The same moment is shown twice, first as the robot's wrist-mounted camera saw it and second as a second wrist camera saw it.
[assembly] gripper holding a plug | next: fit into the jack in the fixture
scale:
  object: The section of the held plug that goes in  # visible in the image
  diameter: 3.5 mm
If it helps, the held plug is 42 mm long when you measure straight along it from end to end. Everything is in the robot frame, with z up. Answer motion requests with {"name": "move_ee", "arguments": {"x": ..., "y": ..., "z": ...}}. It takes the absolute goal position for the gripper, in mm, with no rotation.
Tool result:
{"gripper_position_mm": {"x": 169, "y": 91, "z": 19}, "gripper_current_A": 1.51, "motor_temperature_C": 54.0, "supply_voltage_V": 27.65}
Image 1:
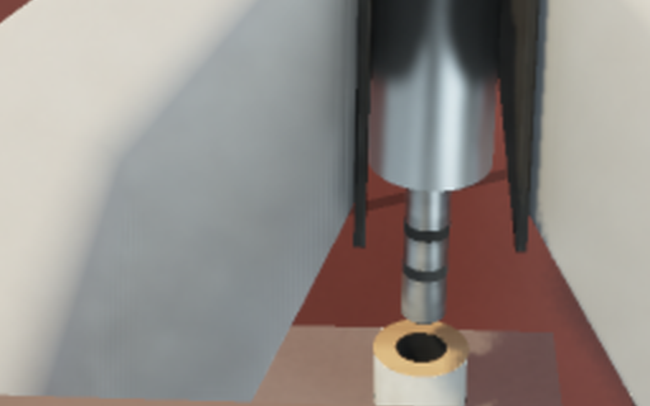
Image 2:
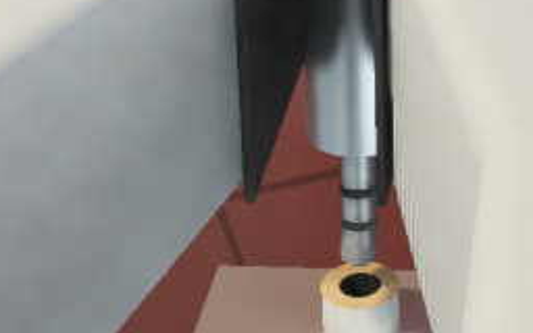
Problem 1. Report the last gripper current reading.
1.51 A
